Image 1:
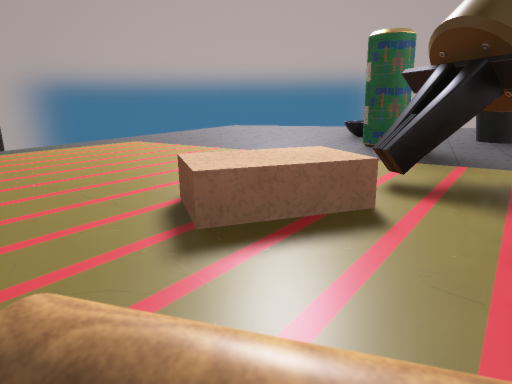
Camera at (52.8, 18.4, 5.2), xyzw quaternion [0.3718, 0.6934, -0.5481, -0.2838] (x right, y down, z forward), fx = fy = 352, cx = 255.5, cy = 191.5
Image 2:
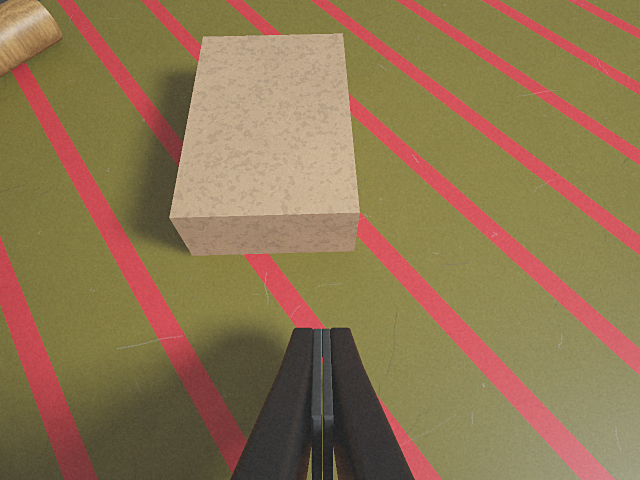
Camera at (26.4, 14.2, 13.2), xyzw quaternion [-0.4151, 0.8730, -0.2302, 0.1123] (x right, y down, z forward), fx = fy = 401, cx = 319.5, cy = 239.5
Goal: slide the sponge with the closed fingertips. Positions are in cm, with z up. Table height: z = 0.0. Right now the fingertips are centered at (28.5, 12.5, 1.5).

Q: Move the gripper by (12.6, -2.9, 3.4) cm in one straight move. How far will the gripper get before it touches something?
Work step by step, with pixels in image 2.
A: Path of the gripper's tip: (321, 362) to (162, 8)
Height above the table: 1.5 cm to 4.9 cm
After 5.2 cm, a finger hits the sponge at (226, 216).
Answer: About 5.2 cm

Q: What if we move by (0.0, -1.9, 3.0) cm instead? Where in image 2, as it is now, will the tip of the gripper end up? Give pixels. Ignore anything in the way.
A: (383, 282)

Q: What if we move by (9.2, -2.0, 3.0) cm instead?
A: (190, 76)
